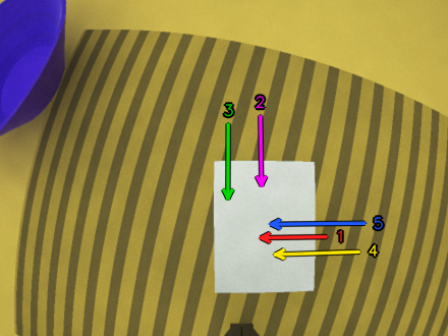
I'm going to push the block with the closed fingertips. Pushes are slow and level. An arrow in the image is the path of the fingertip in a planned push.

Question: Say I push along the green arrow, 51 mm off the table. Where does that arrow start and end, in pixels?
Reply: From [228, 124] to [227, 198]

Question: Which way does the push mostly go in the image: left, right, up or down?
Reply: down

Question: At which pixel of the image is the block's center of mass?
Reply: [260, 224]

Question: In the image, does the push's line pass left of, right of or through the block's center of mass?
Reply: Left of it

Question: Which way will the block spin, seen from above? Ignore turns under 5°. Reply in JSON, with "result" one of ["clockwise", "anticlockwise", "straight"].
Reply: {"result": "anticlockwise"}
